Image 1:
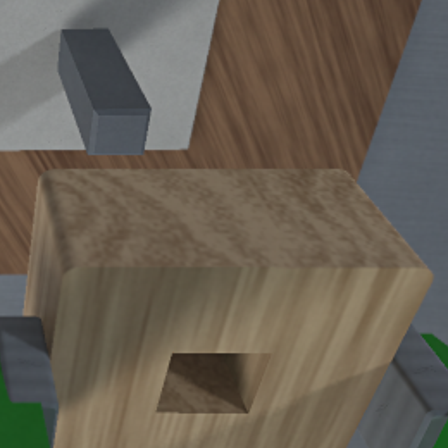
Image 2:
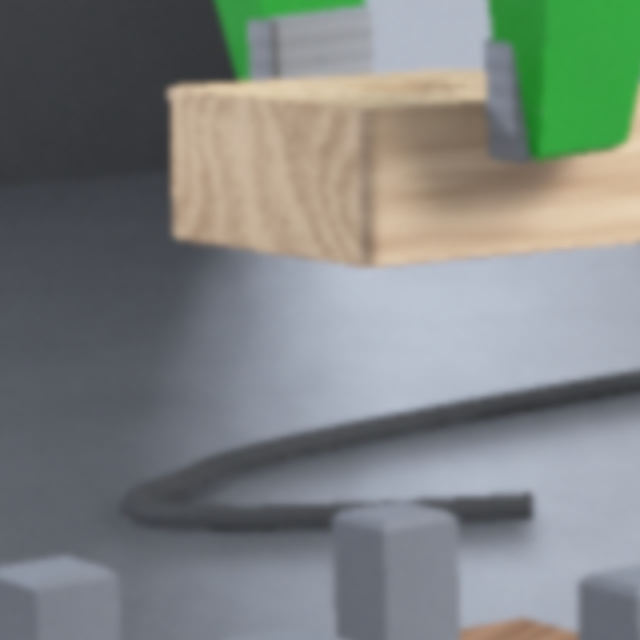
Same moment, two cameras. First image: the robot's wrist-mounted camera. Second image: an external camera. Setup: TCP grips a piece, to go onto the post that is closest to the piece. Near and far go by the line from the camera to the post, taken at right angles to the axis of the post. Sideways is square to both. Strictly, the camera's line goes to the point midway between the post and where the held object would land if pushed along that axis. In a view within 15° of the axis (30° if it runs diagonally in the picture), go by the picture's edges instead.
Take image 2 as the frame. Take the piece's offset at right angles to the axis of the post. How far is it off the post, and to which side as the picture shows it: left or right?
3 mm to the right

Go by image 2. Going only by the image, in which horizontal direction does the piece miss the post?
Rightward

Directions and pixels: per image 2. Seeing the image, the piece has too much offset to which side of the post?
The right

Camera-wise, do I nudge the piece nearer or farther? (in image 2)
nearer

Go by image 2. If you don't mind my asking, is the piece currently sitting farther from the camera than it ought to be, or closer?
farther

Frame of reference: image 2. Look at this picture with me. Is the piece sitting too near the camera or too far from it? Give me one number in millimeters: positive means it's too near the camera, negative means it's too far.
-2 mm
